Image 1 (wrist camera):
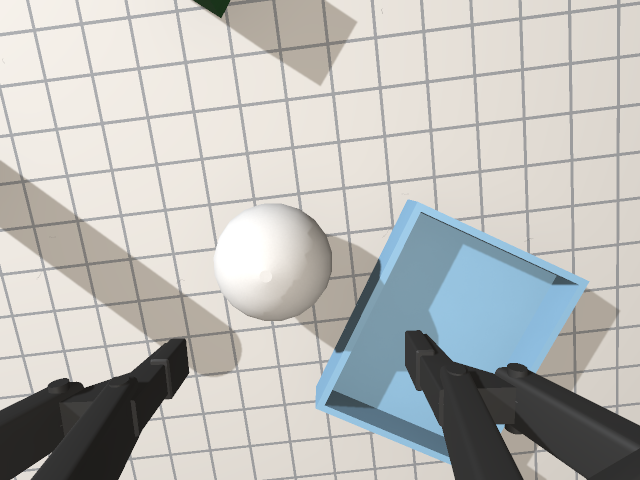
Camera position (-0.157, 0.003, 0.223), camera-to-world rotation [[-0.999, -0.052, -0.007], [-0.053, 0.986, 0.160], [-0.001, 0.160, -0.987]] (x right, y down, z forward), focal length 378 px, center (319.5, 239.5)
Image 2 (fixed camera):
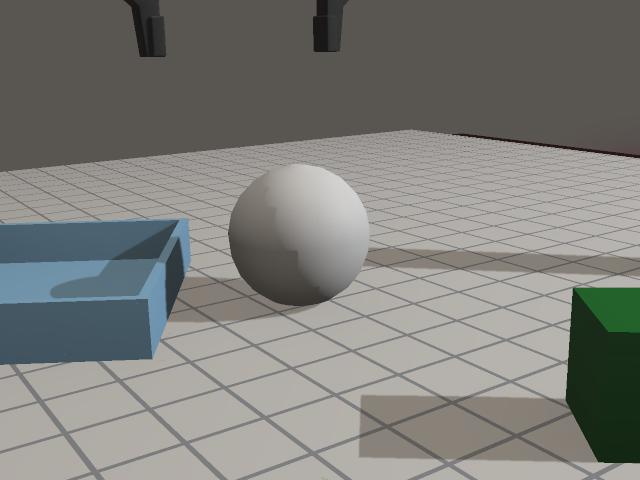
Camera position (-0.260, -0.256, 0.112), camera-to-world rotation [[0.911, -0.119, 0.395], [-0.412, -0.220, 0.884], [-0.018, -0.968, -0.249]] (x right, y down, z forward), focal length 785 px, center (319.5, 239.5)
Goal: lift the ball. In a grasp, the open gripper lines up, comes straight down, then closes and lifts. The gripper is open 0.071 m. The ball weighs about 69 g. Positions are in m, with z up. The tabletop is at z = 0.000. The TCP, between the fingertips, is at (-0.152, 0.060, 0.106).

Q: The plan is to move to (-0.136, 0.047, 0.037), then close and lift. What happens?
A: It's held firmly, and lifts cleanly.
